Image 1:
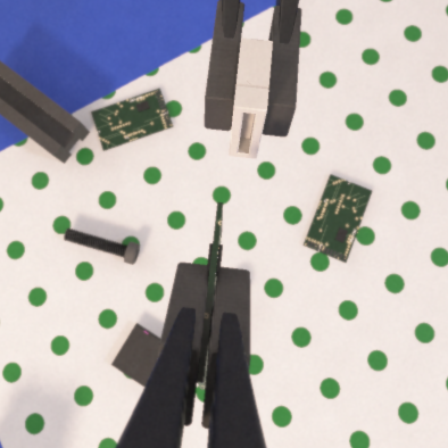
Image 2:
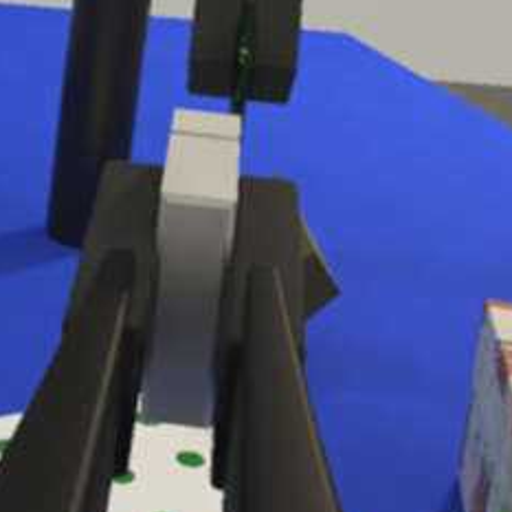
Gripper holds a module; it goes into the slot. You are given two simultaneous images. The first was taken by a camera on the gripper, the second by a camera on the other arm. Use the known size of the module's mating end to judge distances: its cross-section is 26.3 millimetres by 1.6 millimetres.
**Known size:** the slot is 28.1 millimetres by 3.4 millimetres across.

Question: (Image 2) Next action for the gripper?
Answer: Shift the module 0.0052 m left. Then slide it straight in.
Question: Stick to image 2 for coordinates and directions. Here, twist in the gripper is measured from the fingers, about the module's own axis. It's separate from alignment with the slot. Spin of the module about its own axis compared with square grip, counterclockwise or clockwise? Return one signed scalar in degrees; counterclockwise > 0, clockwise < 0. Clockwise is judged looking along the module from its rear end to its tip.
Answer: +2
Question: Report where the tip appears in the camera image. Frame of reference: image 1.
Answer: (219, 217)
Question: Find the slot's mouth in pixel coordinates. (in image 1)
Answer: (246, 135)
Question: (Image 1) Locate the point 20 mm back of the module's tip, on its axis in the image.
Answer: (212, 287)
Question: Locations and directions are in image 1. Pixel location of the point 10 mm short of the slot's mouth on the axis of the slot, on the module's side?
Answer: (243, 165)
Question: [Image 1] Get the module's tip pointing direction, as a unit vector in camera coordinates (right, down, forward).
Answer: [0.12, -0.90, 0.42]
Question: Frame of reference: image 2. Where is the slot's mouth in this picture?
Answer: (196, 217)
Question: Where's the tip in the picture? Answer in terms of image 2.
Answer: (236, 138)
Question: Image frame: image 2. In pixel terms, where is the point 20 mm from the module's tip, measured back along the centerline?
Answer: (239, 87)
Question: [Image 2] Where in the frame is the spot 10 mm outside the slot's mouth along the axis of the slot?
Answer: (200, 182)
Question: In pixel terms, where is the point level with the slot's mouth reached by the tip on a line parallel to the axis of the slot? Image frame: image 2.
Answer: (231, 224)
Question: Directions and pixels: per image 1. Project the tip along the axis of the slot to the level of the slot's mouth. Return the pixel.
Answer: (229, 134)
